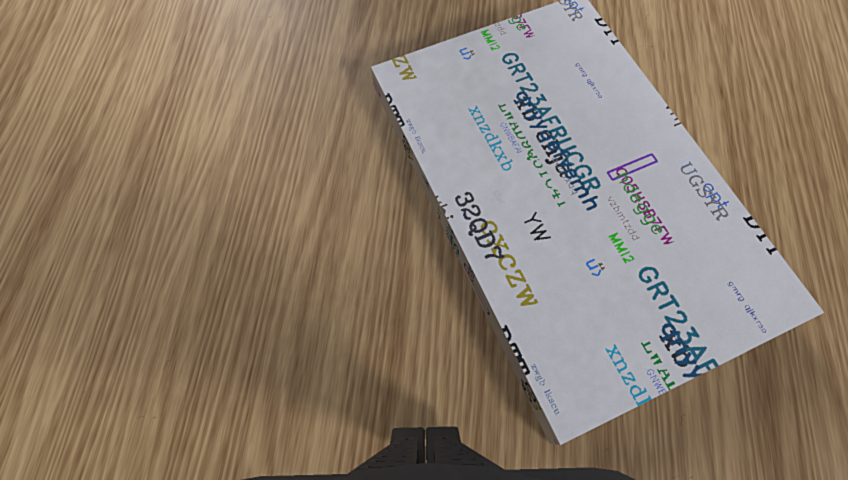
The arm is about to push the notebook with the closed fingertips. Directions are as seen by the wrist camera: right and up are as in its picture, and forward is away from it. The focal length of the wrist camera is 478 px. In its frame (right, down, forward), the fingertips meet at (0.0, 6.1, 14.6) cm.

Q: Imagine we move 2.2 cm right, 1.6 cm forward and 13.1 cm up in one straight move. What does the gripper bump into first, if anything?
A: Nothing
